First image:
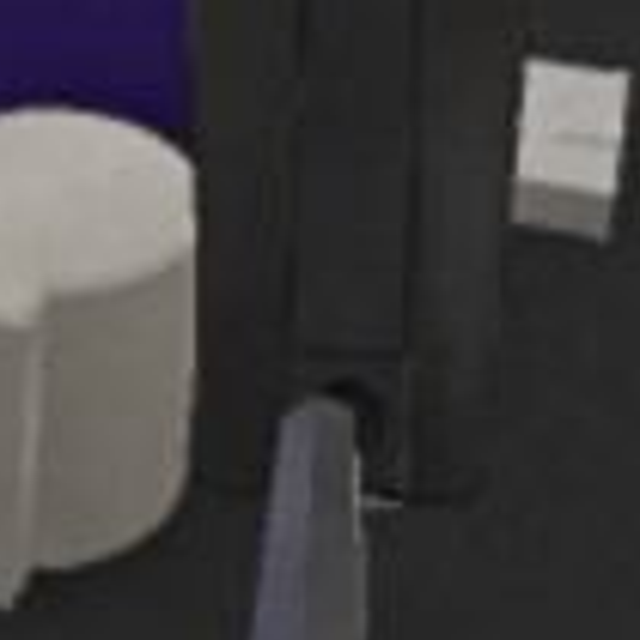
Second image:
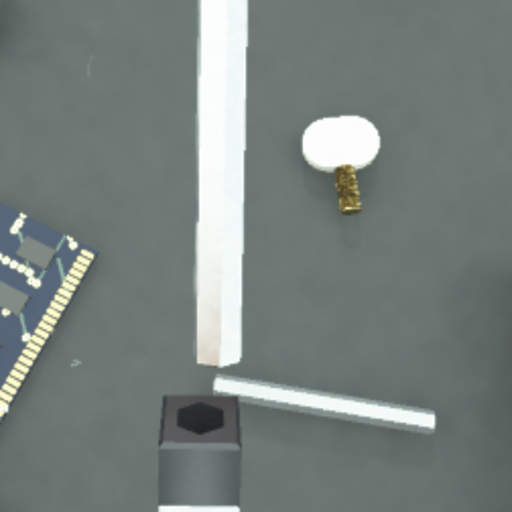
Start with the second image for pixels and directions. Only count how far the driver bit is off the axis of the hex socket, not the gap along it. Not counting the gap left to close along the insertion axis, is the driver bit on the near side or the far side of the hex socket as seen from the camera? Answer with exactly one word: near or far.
far
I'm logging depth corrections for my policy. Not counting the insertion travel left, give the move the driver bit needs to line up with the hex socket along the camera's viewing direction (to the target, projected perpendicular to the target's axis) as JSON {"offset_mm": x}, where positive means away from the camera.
{"offset_mm": -1.1}
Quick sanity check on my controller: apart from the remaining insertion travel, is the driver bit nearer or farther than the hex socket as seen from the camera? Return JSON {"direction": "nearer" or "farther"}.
{"direction": "farther"}
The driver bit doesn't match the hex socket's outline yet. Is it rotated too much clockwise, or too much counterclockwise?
It's rotated too much counterclockwise.
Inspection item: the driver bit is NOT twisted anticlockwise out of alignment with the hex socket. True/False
False
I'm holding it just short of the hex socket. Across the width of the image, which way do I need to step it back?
To the left.
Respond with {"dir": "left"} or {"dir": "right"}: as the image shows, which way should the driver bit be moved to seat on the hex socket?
{"dir": "left"}
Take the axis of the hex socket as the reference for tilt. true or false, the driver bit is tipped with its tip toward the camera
true
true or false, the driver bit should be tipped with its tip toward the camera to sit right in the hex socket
false
